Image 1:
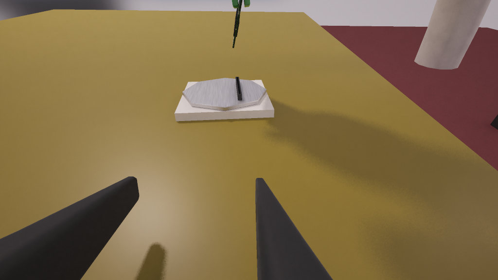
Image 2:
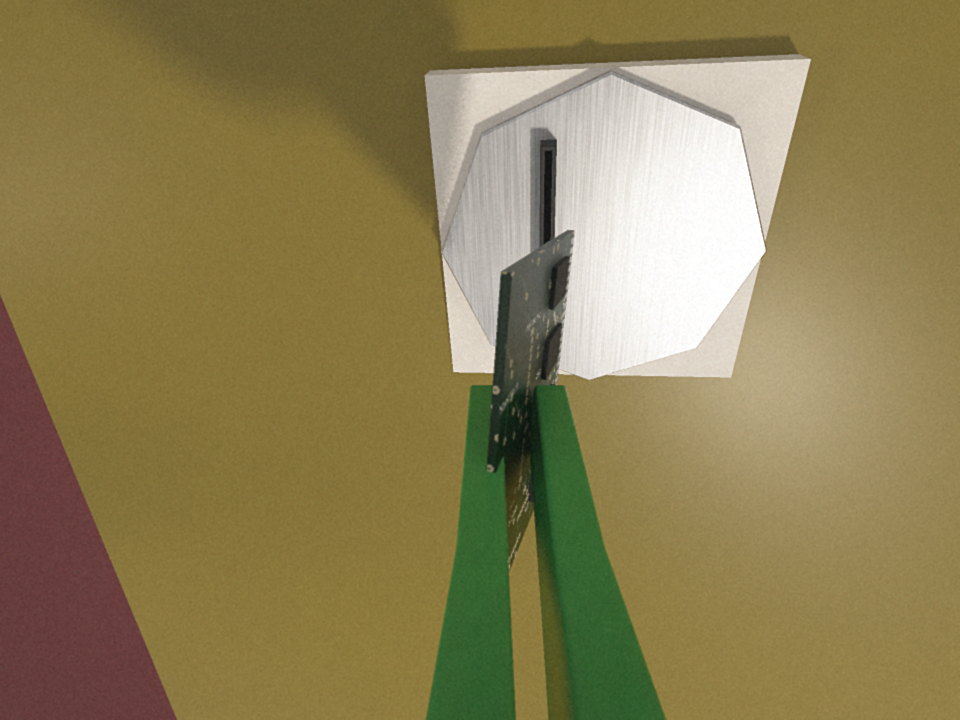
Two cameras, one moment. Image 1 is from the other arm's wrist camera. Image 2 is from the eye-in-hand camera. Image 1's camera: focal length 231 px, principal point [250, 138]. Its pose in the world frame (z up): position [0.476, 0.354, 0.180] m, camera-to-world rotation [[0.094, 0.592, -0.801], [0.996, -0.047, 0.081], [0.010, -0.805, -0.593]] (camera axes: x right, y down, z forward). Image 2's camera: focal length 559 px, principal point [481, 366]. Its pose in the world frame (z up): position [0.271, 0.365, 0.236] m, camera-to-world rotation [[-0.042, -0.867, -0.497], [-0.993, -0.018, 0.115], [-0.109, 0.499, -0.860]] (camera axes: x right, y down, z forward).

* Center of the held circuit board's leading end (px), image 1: [234, 35]
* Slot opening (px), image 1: [238, 84]
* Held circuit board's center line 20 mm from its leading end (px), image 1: [237, 16]
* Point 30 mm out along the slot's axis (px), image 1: [237, 58]
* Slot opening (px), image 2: [546, 255]
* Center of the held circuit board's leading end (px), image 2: [556, 364]
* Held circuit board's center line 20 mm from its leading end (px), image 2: [538, 396]
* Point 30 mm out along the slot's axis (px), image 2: [545, 301]
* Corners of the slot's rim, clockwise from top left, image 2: [544, 152], [552, 152], [548, 339], [542, 339]
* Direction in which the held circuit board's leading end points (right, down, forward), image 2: [0.30, -0.32, 0.90]
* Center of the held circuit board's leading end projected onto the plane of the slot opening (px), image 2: [555, 266]
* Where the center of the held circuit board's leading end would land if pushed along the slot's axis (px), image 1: [235, 83]
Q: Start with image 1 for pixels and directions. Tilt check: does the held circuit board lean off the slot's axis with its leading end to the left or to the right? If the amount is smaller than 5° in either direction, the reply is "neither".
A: Left
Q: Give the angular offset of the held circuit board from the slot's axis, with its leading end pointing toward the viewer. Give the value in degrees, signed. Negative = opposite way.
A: -15
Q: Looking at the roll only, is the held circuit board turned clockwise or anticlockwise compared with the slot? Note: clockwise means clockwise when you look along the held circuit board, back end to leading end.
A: Clockwise
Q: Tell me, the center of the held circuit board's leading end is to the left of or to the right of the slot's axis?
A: Left
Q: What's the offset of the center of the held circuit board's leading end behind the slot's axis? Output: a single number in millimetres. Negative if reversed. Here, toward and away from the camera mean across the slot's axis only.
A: 3.7
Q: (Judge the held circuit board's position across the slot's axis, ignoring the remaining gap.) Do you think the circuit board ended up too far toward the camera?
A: No
